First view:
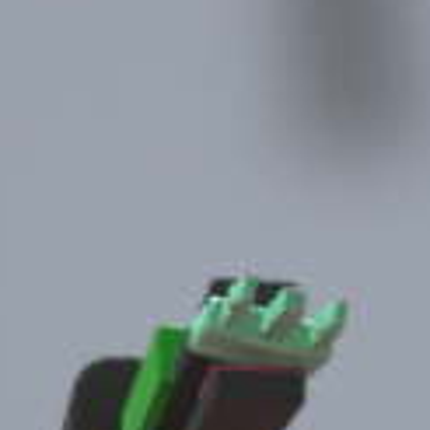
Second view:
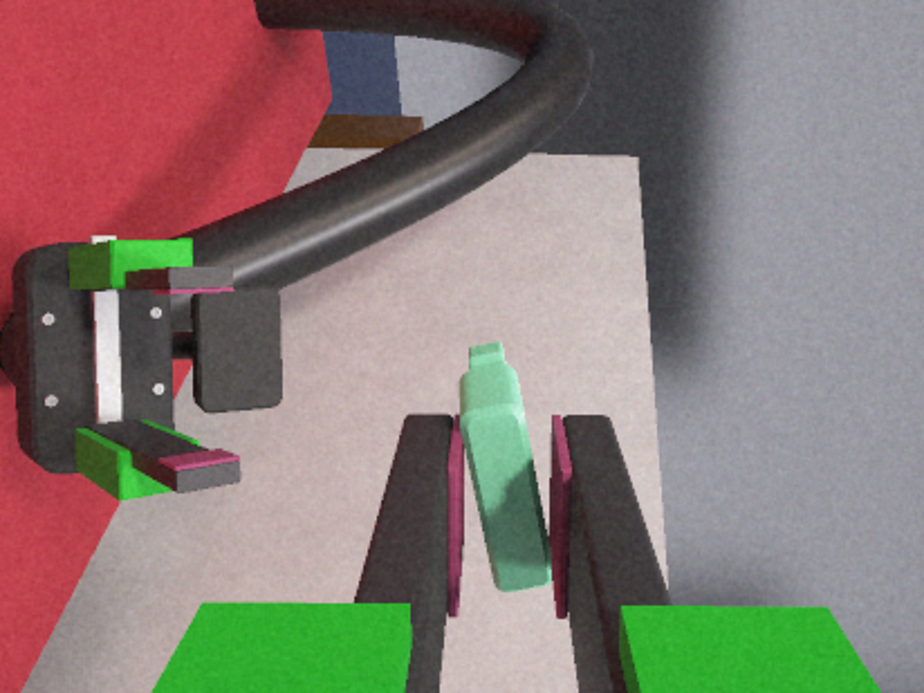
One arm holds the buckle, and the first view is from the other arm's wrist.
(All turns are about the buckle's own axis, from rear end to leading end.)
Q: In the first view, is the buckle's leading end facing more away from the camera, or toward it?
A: Toward

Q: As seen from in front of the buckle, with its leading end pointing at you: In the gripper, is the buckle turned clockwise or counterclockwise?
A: Clockwise

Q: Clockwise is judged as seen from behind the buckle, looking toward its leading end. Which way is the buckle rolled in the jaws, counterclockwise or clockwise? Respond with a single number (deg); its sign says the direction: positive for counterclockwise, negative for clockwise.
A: 11

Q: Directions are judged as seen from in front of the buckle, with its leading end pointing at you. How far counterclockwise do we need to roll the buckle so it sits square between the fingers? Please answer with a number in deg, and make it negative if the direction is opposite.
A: 11
